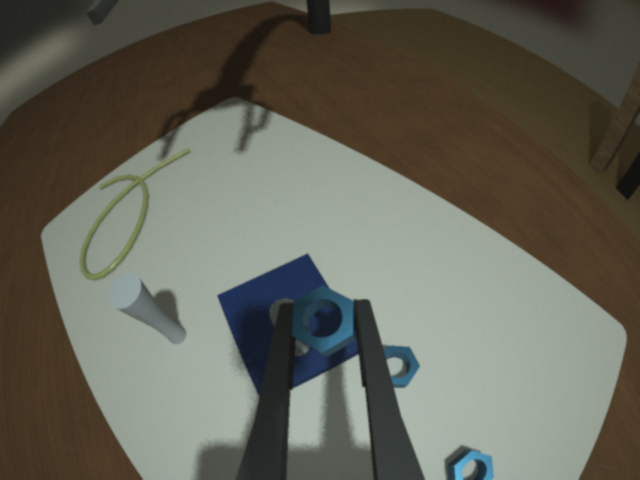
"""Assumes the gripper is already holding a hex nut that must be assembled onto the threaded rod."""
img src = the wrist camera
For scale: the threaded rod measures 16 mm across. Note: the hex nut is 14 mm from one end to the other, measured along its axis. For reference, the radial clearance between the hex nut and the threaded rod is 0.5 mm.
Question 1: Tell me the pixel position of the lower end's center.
(327, 325)

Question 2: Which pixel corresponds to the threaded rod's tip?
(284, 311)

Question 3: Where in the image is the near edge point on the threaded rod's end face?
(287, 325)

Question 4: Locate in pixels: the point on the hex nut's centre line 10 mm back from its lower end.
(323, 320)

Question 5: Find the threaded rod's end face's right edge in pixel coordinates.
(298, 308)

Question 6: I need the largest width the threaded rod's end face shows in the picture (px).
29

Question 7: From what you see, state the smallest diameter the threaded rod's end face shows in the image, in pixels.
26

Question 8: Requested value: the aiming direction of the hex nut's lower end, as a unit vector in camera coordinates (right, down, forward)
[0.18, 0.47, 0.86]

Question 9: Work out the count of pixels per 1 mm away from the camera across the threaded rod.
1.8

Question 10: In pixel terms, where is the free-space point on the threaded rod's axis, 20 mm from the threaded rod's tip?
(277, 294)

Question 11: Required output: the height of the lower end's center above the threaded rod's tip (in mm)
6.3

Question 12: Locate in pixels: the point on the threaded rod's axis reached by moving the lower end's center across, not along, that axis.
(282, 306)

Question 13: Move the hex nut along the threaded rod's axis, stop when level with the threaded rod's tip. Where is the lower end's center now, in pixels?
(327, 329)

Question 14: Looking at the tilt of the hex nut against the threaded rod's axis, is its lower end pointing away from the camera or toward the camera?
Away

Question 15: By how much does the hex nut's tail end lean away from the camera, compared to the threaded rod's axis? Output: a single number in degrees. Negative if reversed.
-5

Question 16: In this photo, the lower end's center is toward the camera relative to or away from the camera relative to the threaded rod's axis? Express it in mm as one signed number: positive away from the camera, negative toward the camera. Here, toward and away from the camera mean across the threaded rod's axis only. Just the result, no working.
-14.7

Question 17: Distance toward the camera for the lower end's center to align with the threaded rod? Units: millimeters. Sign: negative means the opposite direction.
-14.7

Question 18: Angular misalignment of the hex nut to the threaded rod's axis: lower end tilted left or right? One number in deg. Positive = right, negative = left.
9

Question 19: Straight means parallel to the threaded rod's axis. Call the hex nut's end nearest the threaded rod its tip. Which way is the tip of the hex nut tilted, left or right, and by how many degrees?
Right, 9 degrees
